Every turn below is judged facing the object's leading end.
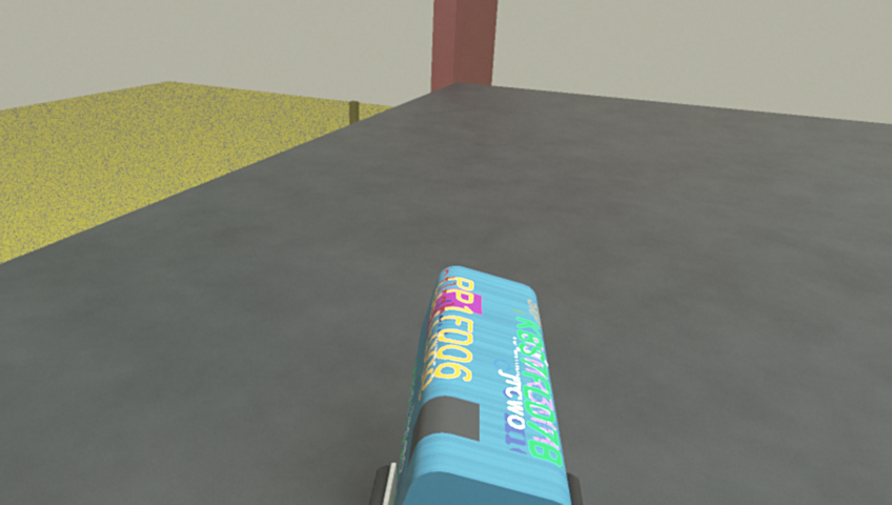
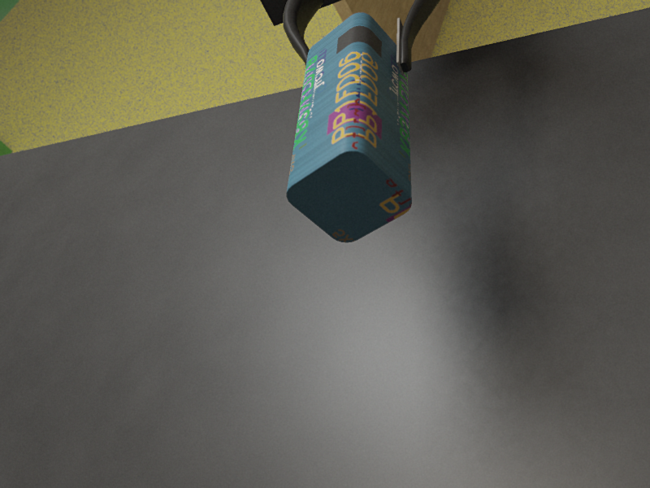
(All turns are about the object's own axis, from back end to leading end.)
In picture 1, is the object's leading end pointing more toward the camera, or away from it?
away
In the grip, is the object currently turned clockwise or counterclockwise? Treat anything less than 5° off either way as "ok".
counterclockwise
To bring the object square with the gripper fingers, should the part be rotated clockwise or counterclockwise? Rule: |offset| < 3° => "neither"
clockwise
